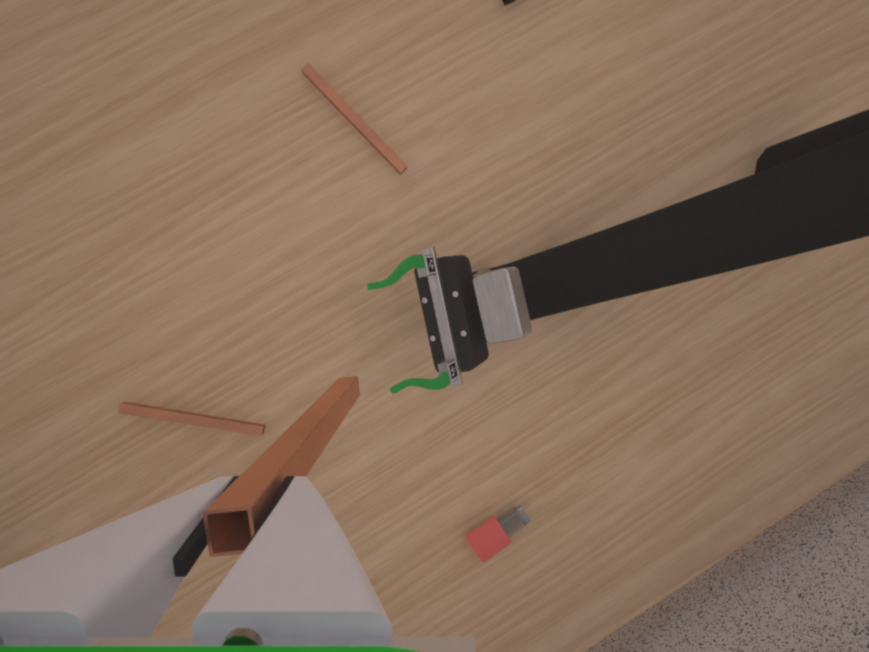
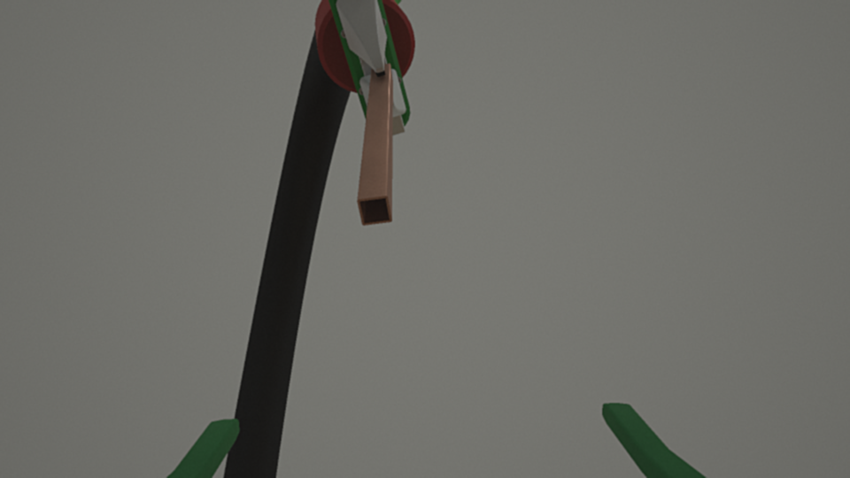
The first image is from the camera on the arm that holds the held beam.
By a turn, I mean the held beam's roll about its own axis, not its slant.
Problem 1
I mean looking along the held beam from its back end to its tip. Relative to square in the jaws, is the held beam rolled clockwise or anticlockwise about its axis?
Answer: Anticlockwise

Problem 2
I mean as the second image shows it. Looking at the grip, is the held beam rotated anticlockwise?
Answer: No

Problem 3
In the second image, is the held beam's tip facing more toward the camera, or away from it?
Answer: Toward

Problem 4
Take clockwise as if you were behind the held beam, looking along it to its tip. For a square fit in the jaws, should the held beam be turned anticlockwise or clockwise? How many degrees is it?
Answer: 6° clockwise
